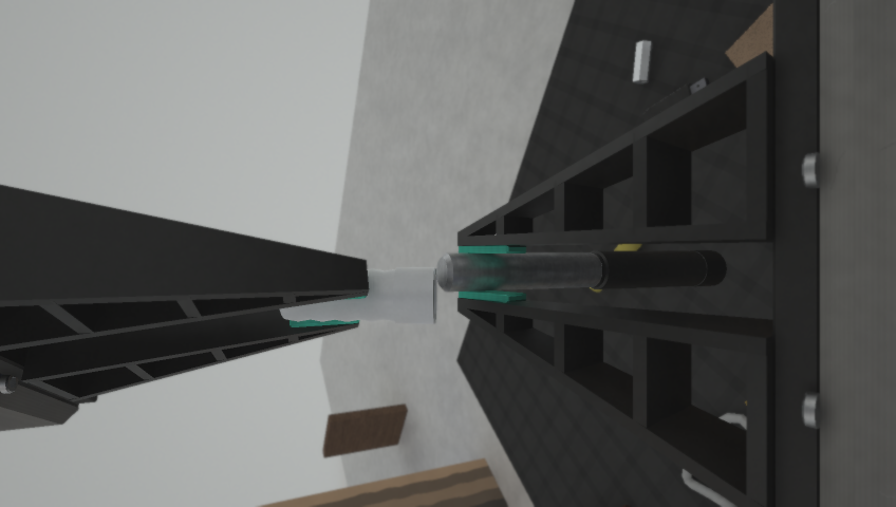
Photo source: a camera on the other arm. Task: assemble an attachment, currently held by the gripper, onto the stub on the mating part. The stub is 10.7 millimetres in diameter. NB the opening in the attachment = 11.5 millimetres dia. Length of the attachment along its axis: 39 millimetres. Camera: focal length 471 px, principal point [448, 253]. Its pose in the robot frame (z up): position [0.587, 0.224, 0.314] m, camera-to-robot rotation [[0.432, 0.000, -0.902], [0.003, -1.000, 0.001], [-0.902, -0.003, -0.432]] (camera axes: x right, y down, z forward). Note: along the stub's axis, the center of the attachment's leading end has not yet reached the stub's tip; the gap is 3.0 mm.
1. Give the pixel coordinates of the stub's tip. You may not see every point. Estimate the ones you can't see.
[441, 272]

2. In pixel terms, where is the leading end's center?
[435, 295]

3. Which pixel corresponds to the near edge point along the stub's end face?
[447, 272]

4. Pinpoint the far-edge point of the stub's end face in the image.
[436, 273]

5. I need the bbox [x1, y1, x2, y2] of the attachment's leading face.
[434, 267, 437, 324]

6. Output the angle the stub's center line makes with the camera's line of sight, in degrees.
68°

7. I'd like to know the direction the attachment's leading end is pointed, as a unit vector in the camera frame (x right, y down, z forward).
[1.00, 0.00, -0.02]

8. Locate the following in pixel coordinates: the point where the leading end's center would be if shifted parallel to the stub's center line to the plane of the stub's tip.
[446, 295]

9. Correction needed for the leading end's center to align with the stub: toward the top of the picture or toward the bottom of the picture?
up

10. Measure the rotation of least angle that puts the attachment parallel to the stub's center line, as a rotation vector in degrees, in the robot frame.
[0, 24, 0]

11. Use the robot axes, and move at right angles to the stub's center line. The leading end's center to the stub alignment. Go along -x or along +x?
-x

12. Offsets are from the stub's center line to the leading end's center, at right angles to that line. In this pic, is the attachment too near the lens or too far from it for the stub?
Too near

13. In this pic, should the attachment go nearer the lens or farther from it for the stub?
Farther

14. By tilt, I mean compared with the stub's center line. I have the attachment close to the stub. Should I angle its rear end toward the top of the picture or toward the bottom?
Bottom

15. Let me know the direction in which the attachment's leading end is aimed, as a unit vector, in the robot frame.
[0.45, 0.00, -0.89]

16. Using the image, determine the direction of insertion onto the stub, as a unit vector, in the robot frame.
[0.06, 0.00, -1.00]

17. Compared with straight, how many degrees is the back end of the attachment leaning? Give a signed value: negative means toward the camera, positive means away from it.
+23°

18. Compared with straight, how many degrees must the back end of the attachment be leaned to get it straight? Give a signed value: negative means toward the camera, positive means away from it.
-23°
